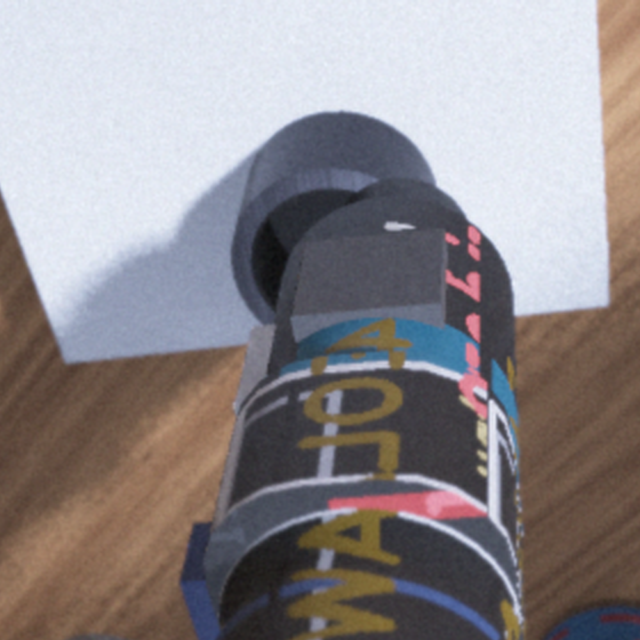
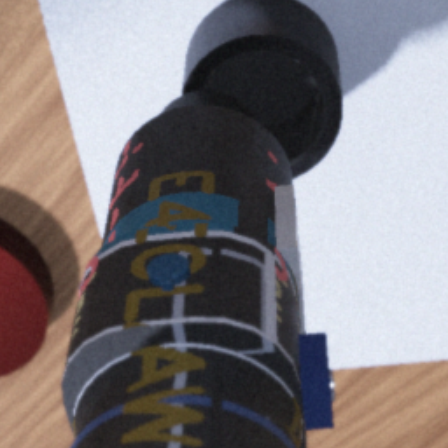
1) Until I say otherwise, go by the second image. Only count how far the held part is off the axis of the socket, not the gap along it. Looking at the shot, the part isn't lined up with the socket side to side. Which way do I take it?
Right
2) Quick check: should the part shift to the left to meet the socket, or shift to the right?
It should shift to the right.
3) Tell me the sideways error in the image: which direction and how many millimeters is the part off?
Left, 7 mm
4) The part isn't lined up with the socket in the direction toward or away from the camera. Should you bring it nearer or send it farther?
Nearer
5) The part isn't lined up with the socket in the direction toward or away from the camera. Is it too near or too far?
Too far
